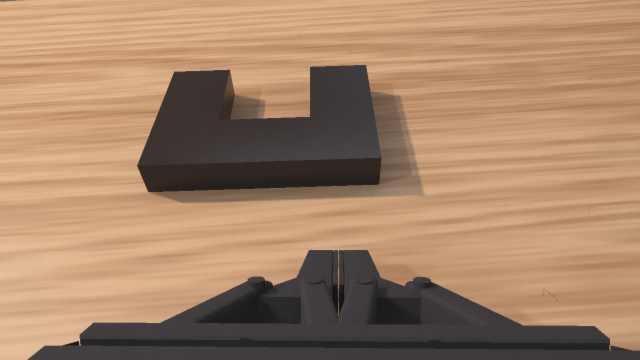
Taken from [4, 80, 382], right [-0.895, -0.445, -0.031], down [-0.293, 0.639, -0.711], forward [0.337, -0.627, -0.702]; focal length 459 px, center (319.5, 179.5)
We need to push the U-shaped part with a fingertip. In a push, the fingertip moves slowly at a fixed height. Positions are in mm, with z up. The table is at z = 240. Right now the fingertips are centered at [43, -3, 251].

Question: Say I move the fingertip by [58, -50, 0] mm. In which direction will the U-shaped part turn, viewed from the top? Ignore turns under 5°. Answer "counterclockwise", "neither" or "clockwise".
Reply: neither

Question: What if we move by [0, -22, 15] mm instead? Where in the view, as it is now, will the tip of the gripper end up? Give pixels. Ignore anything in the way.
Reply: [364, 191]
